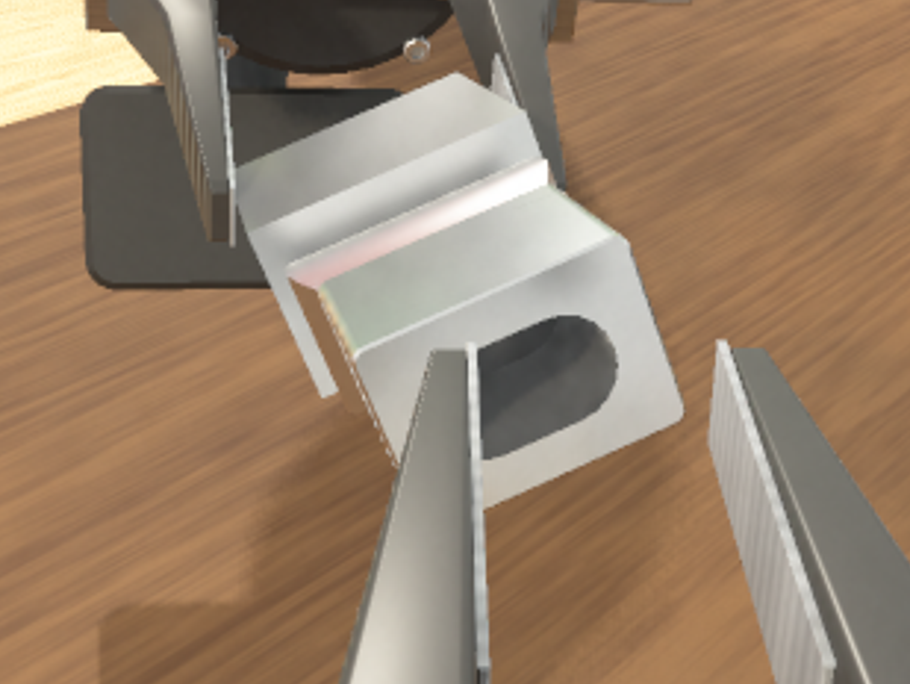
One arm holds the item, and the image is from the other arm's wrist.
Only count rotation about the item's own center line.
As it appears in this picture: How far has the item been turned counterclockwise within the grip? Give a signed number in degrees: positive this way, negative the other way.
24
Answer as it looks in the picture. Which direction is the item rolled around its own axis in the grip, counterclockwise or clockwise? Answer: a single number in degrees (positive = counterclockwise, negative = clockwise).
24
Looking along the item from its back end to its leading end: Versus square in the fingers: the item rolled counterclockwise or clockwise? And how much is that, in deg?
Clockwise, 24 degrees
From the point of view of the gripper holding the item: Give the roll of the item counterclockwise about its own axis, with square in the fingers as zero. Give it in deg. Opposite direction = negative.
-24
